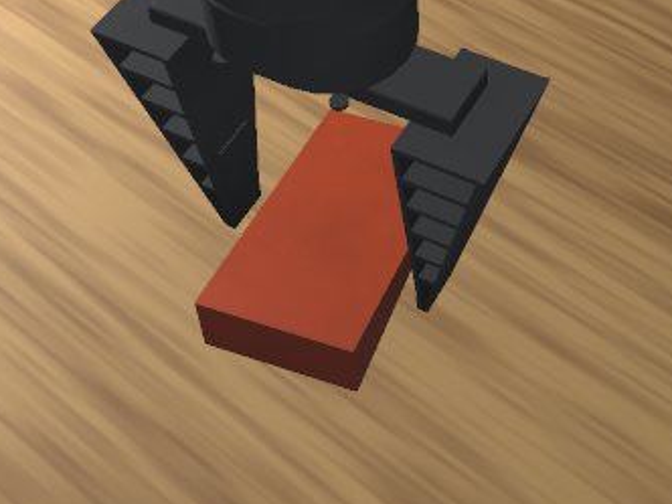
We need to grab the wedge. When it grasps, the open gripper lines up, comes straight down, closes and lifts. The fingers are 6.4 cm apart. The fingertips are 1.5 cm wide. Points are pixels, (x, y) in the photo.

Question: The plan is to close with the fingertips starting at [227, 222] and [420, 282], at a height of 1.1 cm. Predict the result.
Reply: It's held firmly, and lifts cleanly.
